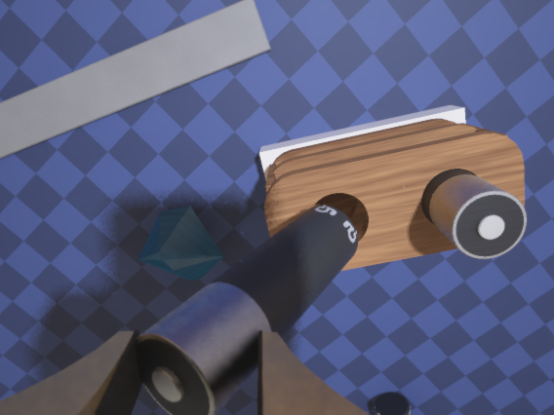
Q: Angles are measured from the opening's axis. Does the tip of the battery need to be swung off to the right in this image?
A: No.

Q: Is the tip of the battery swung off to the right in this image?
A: Yes.

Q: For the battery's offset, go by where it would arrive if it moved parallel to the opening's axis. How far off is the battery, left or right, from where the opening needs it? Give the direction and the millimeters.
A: 5 mm left

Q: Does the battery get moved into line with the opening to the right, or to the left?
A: right

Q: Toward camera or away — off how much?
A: 2 mm toward the camera.

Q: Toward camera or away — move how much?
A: 2 mm away from the camera.
